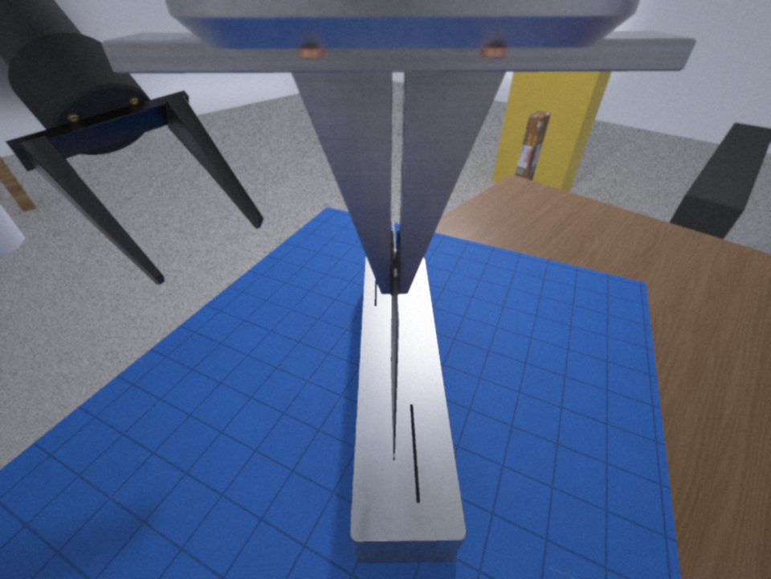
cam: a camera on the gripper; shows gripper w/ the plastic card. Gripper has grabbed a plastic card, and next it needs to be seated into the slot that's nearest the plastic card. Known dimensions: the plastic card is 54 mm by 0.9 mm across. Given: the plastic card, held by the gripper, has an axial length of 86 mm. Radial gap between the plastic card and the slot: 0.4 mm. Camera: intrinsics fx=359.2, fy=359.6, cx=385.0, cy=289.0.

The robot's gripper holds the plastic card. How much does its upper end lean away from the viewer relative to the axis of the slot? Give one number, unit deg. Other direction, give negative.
0

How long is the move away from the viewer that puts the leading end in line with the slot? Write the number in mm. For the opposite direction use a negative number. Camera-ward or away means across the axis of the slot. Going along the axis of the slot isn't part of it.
-2

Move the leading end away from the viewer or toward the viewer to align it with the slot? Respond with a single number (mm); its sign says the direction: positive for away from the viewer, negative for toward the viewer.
-2
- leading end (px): (392, 404)
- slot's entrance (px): (414, 448)
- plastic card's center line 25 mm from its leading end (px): (393, 373)
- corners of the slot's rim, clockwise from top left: (410, 405), (412, 405), (420, 501), (416, 501)
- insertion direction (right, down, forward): [0.00, 0.76, 0.65]
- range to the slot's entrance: 21.9 cm
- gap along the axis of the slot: 39 mm
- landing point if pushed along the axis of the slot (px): (391, 443)
